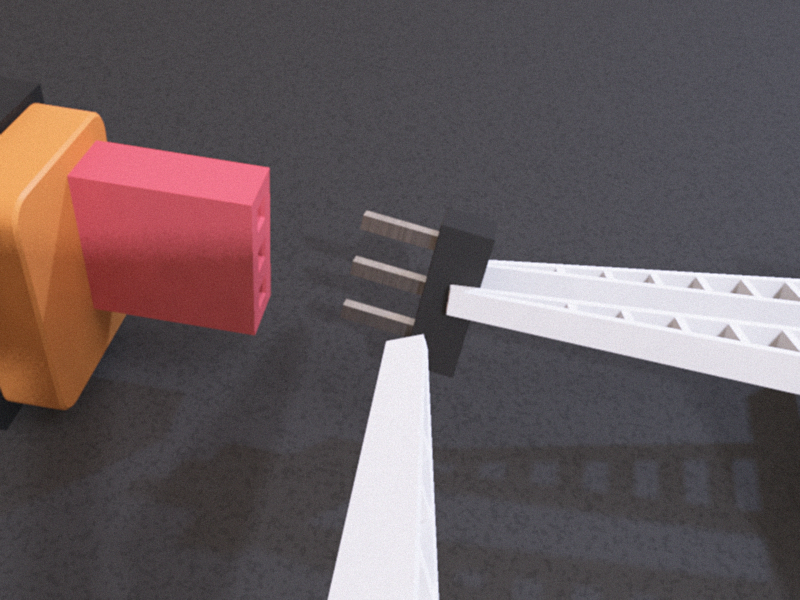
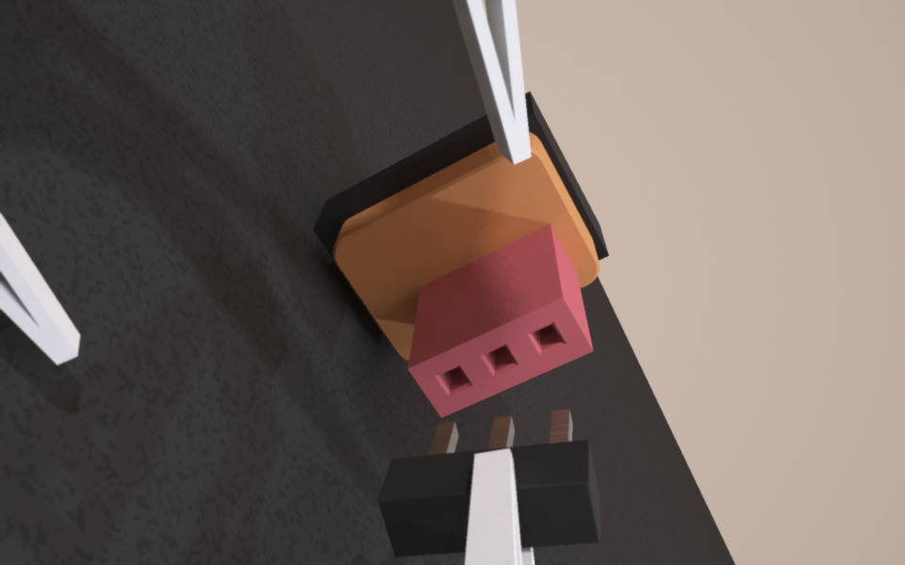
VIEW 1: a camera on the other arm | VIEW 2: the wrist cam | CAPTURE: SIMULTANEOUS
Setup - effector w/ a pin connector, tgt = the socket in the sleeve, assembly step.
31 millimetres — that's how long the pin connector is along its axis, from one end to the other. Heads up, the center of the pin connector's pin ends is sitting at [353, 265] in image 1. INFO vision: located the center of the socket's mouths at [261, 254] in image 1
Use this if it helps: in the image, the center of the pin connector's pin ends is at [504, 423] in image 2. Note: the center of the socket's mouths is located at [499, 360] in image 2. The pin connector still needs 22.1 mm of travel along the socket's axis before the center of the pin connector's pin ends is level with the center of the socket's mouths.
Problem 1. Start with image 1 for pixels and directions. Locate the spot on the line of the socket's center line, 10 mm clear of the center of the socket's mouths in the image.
[302, 261]

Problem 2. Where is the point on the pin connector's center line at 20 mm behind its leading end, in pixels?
[432, 288]

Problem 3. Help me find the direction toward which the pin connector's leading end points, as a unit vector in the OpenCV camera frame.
[-0.96, -0.28, 0.06]

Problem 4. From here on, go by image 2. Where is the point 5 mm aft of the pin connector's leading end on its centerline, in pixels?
[502, 437]

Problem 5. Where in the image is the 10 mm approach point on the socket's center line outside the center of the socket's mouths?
[500, 384]

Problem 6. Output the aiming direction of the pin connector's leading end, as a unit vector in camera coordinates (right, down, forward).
[0.15, -0.40, 0.91]

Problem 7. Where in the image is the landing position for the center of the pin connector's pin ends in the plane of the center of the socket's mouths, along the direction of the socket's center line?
[503, 365]

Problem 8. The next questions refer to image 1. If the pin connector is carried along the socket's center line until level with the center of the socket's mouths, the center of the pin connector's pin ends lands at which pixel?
[263, 250]

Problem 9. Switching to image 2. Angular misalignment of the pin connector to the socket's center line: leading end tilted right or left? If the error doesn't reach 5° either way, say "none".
right

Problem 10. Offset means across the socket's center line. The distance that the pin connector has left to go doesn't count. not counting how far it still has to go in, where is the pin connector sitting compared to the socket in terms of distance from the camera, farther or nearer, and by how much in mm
farther, 1.5 mm

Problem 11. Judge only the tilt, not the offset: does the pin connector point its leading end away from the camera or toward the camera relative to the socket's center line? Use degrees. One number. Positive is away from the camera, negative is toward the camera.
4

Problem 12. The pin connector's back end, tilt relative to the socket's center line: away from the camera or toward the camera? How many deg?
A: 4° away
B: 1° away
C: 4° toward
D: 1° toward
C

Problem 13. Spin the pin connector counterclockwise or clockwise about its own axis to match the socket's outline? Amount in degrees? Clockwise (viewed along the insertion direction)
counterclockwise, 16°

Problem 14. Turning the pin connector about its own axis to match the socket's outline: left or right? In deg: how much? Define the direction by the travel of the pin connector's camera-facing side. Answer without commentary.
left, 16°
